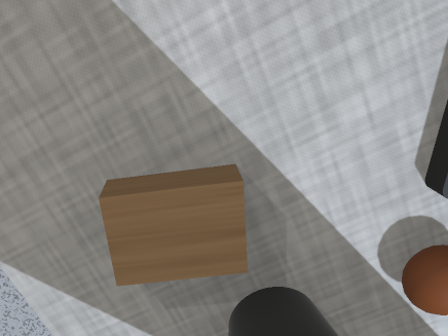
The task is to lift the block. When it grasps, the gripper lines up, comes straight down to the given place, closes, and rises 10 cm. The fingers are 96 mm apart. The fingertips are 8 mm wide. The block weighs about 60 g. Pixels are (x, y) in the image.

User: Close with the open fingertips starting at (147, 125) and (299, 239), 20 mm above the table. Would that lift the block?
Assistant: No
